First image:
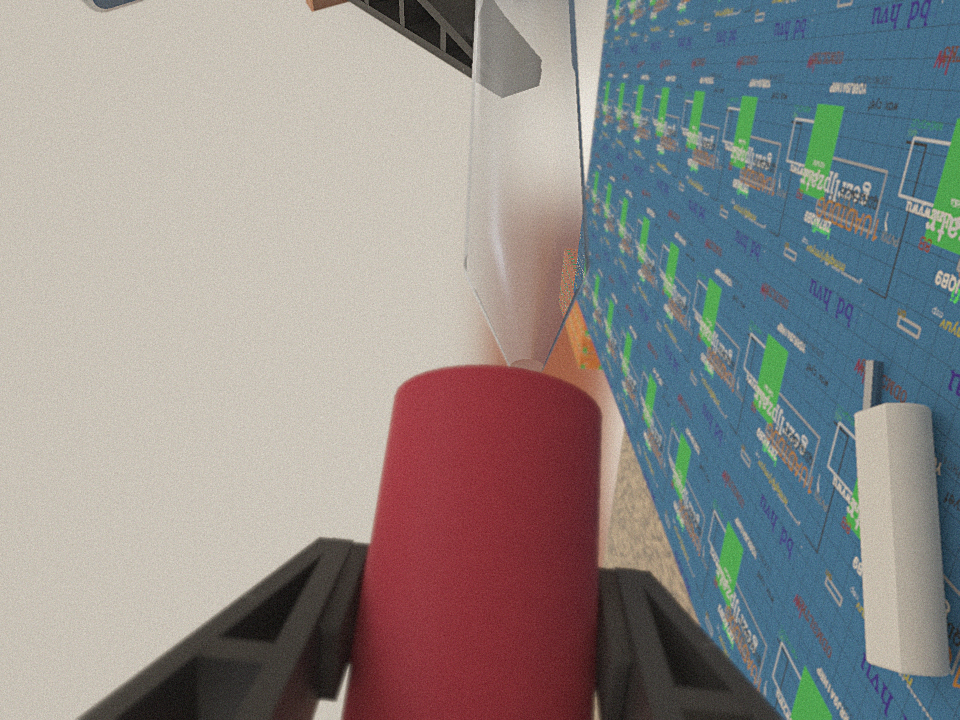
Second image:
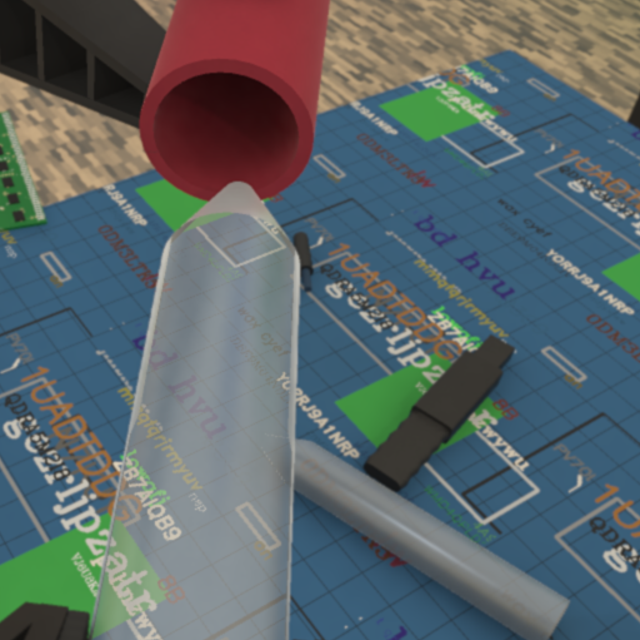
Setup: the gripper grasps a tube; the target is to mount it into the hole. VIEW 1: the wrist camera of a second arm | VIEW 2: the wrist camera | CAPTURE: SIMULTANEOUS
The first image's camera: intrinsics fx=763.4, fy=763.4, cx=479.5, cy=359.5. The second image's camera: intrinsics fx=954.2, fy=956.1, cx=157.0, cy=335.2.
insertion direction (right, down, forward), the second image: [0.18, -0.74, 0.65]
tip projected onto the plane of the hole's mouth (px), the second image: x=245, y=158
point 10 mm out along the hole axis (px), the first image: x=503, y=344
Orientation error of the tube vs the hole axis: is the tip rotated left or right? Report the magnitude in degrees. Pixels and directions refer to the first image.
right, 4.1 degrees
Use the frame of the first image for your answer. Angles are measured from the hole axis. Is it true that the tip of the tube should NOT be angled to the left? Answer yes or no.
no
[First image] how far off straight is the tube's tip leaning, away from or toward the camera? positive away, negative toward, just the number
-2.7°
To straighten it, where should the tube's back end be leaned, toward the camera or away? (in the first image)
It should be leaned toward the camera.
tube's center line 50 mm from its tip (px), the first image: x=525, y=112
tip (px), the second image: x=238, y=194
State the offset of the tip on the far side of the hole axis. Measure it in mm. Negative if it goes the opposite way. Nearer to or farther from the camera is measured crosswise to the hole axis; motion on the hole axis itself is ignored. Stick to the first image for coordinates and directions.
3.6
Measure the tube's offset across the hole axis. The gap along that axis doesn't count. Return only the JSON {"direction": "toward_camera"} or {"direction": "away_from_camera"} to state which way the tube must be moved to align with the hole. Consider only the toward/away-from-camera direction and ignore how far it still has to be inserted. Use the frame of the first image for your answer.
{"direction": "toward_camera"}
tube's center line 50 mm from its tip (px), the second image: x=208, y=463
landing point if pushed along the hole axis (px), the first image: x=522, y=426
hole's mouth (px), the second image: x=225, y=136
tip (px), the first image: x=526, y=367
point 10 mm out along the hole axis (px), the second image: x=216, y=178
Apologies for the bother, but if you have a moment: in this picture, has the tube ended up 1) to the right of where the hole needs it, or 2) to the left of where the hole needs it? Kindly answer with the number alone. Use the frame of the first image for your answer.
1
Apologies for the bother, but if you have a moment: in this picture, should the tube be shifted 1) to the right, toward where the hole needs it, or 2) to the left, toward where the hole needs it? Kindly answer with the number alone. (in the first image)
2
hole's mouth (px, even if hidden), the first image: x=497, y=413
